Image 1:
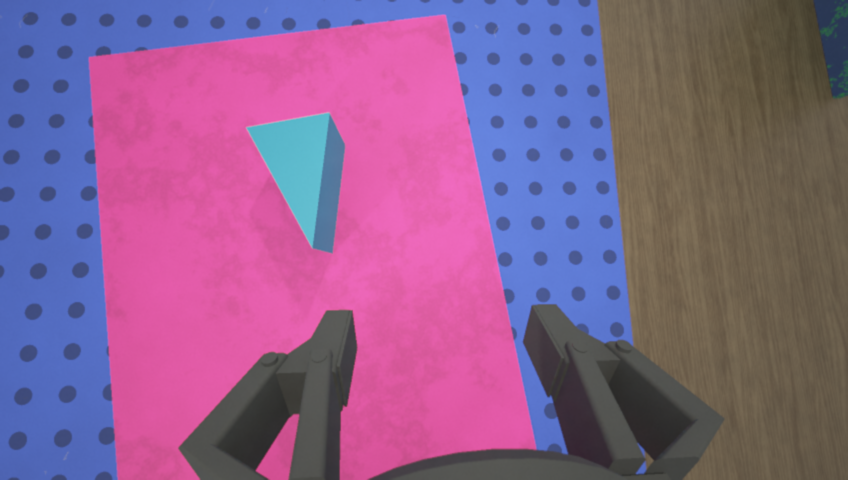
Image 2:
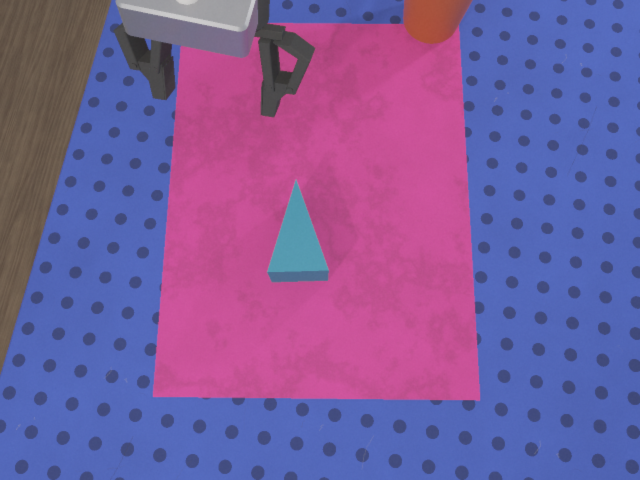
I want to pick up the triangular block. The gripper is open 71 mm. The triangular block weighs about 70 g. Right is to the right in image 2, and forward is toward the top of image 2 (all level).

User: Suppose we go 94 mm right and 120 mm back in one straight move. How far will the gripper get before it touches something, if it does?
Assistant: All the way
